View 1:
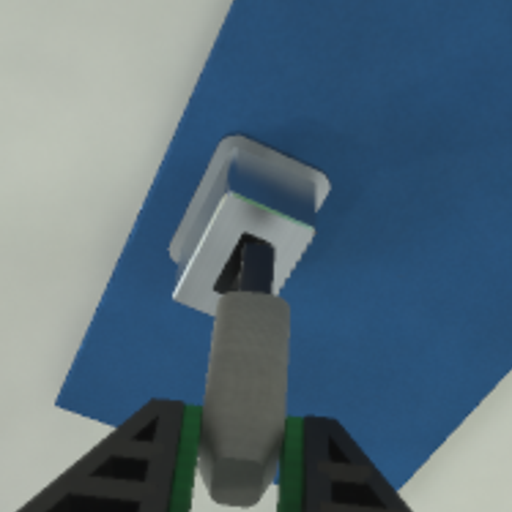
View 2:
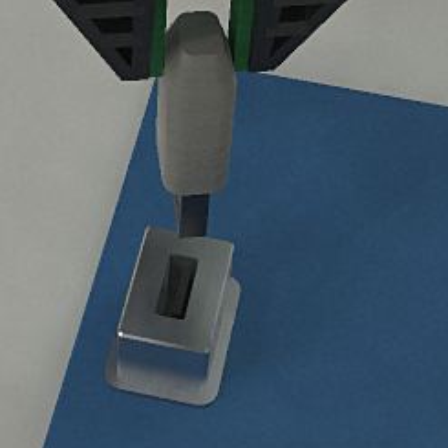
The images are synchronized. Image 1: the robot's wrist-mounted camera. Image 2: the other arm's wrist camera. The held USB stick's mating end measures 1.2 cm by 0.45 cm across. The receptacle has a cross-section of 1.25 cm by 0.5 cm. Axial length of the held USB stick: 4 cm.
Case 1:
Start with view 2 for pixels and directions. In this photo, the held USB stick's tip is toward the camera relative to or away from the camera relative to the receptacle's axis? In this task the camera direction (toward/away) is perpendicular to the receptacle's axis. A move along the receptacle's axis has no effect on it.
Away
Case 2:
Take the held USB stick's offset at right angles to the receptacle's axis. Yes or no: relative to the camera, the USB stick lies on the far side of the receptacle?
Yes
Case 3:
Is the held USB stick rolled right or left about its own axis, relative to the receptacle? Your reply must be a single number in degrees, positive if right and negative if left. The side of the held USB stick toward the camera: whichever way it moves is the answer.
19
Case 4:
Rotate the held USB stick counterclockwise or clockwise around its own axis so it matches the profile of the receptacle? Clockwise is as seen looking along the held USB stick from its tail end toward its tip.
Clockwise
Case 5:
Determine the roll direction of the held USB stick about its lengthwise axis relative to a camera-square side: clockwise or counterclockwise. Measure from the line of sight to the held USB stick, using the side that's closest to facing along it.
Counterclockwise
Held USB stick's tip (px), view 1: (255, 278)
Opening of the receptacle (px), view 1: (241, 267)
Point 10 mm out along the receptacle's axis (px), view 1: (237, 307)
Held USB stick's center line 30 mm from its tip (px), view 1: (242, 424)
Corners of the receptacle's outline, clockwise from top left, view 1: (243, 230), (273, 243), (239, 301), (211, 290)
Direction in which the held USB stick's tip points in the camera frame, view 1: [0.07, -0.76, 0.65]
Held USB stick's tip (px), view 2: (187, 208)
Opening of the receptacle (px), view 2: (177, 286)
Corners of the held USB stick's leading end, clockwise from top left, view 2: (169, 180), (196, 178), (206, 237), (178, 239)
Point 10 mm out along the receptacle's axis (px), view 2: (179, 250)
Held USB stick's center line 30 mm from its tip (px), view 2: (196, 80)
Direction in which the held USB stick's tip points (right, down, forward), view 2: [-0.02, 0.64, 0.77]
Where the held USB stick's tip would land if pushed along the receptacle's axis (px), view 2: (184, 251)
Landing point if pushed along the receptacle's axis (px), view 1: (259, 232)
